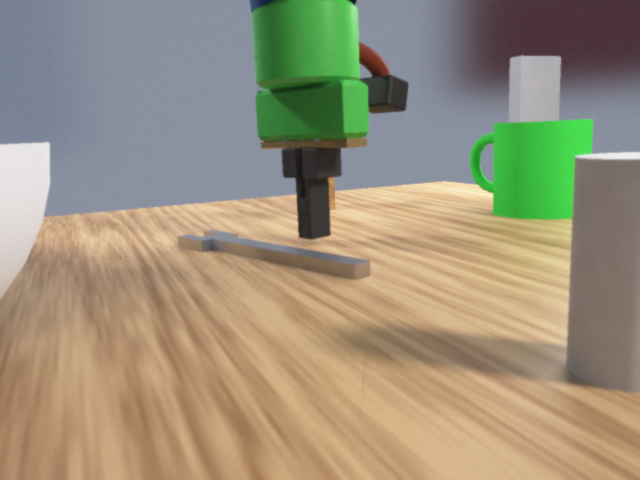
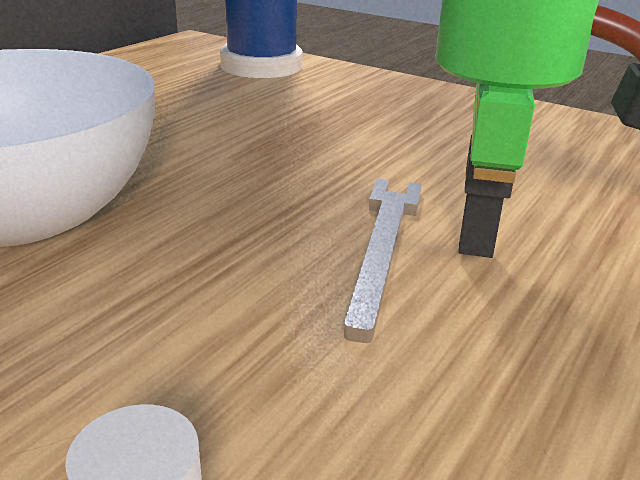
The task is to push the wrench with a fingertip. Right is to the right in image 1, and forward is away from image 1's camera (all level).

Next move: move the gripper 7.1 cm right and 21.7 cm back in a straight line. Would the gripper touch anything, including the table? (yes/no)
yes
